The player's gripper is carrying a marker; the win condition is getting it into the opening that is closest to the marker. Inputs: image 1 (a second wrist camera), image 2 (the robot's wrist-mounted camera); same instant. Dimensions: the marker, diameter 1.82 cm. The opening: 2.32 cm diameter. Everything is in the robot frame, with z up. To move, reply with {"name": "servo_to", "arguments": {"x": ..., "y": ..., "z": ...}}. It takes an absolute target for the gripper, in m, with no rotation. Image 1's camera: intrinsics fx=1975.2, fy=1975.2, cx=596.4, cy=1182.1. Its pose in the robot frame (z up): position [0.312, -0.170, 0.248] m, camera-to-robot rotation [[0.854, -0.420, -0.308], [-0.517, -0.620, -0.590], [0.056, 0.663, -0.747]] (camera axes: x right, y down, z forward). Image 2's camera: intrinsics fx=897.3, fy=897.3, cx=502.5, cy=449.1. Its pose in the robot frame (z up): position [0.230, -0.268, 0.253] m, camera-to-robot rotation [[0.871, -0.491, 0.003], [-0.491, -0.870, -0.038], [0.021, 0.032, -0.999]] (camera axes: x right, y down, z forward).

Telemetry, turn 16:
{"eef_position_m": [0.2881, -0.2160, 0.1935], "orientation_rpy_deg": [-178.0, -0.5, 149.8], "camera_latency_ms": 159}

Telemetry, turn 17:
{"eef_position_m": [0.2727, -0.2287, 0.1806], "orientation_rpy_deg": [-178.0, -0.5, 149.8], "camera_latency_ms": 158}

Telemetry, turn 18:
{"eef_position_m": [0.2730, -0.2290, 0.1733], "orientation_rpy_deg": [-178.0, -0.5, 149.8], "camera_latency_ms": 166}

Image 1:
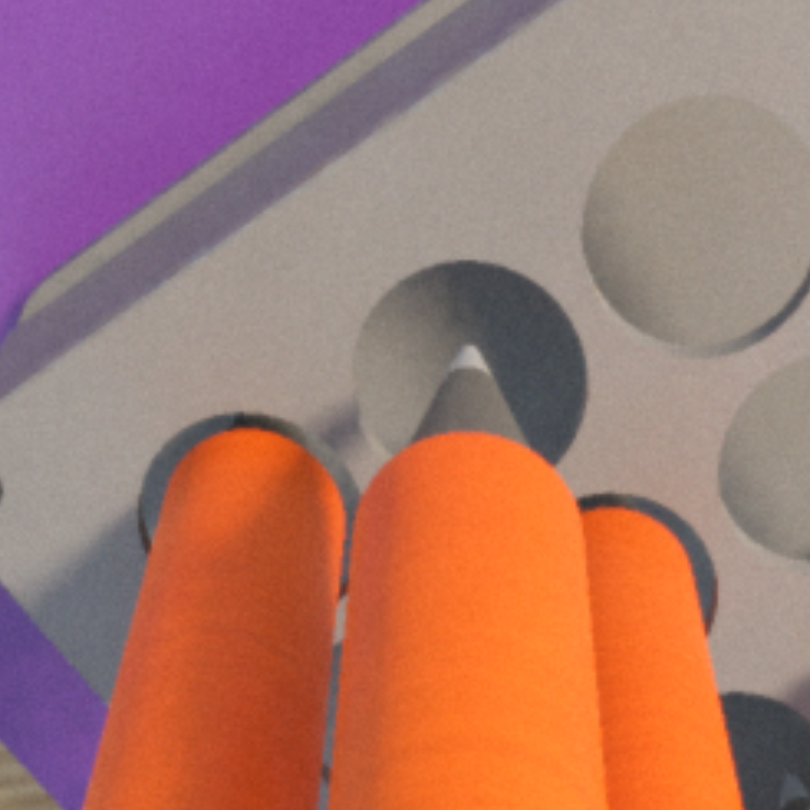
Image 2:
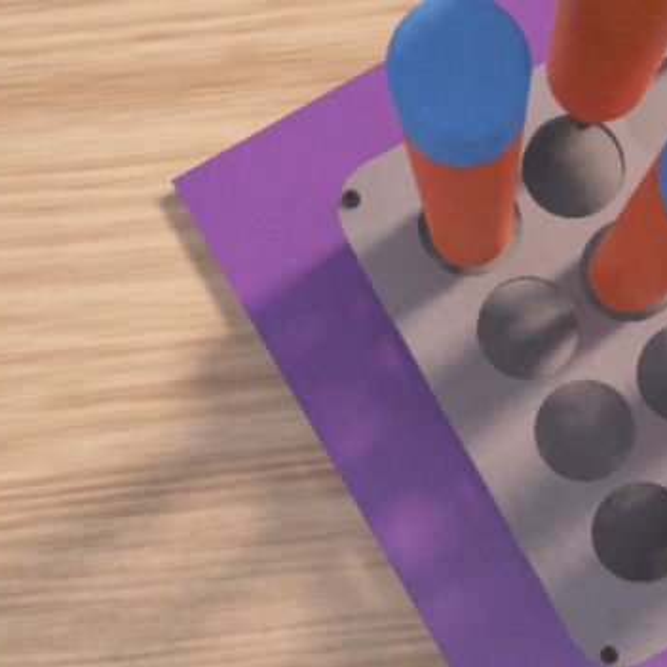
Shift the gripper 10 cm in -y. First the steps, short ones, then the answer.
Now at [0.2730, -0.2290, 0.1733]
Move by [0.0000, -0.1000, 0.0000]
x: 0.2730 + 0.0000 = 0.2730
y: -0.2290 - 0.1000 = -0.3290
z: 0.1733 + 0.0000 = 0.1733
Final answer: {"name": "servo_to", "arguments": {"x": 0.2730, "y": -0.3290, "z": 0.1733}}
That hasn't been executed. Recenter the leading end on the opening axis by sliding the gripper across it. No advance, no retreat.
{"name": "servo_to", "arguments": {"x": 0.2699, "y": -0.2339, "z": 0.1733}}
